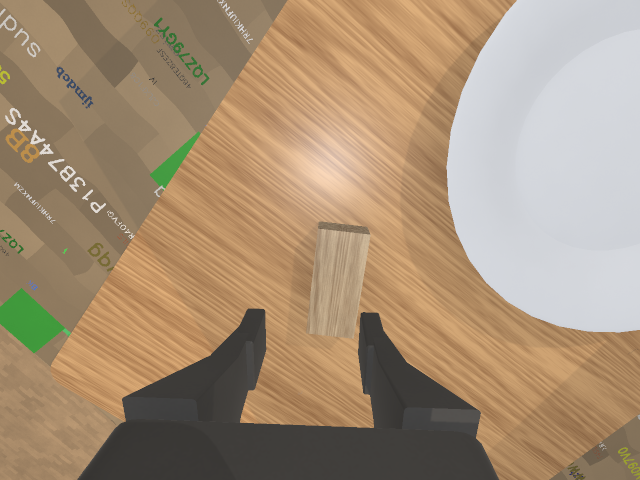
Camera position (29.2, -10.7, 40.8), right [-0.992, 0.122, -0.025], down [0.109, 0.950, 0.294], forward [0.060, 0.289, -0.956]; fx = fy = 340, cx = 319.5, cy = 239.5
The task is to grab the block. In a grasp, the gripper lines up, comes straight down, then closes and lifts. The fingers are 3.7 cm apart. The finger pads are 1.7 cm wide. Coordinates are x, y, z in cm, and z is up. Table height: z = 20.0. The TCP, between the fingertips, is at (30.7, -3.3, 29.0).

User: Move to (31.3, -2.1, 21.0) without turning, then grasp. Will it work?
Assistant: No.

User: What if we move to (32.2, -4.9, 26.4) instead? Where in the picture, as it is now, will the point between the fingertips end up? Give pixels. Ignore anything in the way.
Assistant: (278, 274)

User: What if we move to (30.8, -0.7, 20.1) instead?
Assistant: (321, 292)

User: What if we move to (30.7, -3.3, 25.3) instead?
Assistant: (315, 291)
